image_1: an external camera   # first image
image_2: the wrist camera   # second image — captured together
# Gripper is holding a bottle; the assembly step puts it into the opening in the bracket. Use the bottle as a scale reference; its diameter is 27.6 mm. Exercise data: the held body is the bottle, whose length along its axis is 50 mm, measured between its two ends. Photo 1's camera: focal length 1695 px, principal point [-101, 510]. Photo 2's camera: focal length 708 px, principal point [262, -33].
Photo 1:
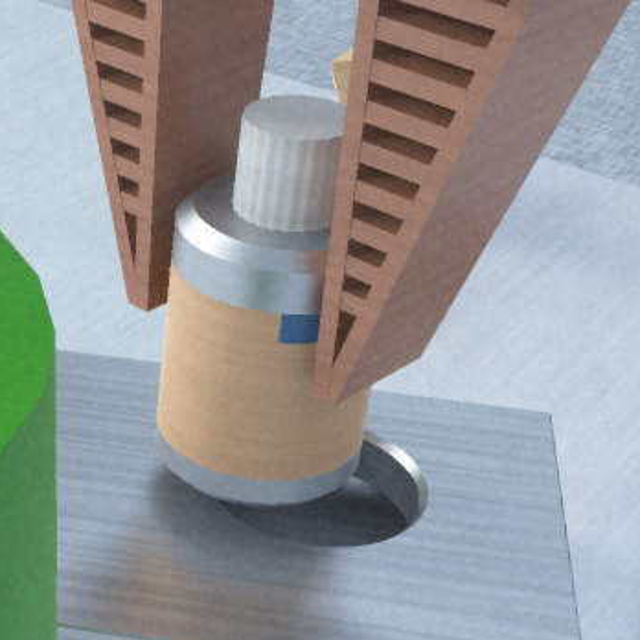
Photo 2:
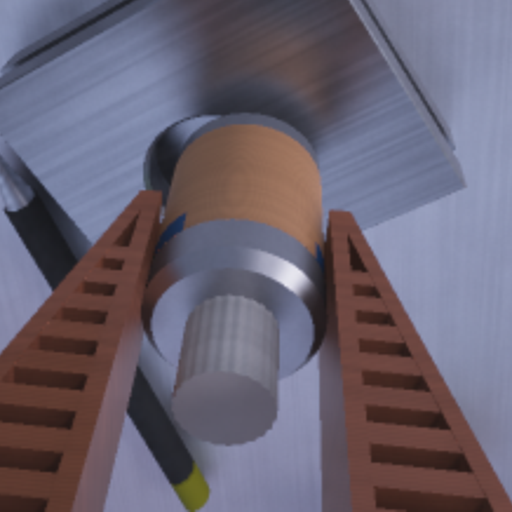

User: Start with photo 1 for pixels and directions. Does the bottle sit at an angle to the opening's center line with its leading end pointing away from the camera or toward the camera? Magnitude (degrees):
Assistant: 1° toward
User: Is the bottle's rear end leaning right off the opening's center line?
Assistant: no
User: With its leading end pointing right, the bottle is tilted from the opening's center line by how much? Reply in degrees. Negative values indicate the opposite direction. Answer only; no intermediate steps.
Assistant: 2
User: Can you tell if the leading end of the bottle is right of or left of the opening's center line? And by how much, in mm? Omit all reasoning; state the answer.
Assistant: 8.5 mm left
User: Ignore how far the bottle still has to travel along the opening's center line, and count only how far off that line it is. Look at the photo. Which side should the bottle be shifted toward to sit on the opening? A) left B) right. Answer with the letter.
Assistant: B
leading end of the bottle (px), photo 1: [254, 457]
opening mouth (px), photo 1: [314, 478]
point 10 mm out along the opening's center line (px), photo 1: [326, 418]
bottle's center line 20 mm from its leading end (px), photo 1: [271, 330]
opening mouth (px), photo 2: [217, 179]
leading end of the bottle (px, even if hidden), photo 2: [249, 168]
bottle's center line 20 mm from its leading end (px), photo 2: [241, 242]
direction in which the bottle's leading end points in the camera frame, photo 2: [0.05, -0.37, 0.93]
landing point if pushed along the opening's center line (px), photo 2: [250, 158]
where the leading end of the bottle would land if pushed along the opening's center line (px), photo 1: [251, 474]
